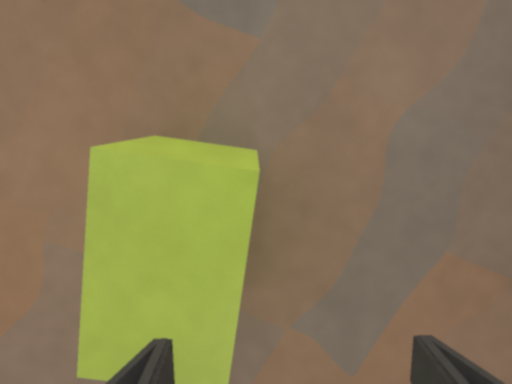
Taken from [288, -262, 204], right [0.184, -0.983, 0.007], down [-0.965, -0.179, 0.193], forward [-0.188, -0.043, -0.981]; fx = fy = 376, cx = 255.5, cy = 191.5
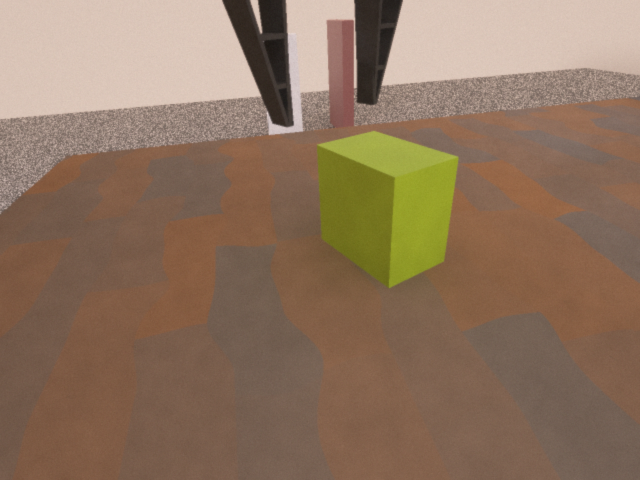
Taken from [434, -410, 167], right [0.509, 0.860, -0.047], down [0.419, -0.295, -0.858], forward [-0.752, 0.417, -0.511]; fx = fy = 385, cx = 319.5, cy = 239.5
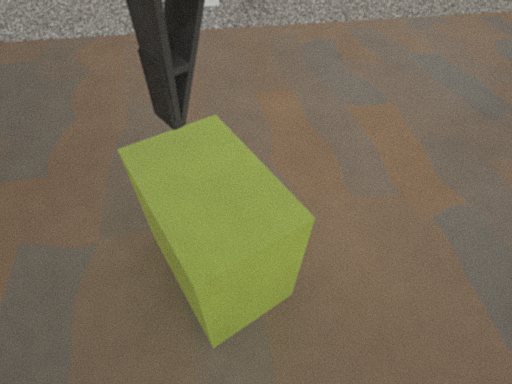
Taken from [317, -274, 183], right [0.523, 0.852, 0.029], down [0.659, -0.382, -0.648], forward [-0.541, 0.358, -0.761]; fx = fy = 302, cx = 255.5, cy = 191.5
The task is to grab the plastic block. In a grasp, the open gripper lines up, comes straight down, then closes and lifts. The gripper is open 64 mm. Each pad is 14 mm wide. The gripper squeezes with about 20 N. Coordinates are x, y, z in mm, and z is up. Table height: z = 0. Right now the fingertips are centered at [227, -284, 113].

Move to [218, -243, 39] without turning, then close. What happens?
It's held firmly, and lifts cleanly.

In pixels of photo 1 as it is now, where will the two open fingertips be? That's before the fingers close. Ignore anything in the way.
[116, 262] and [254, 261]

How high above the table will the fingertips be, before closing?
39 mm
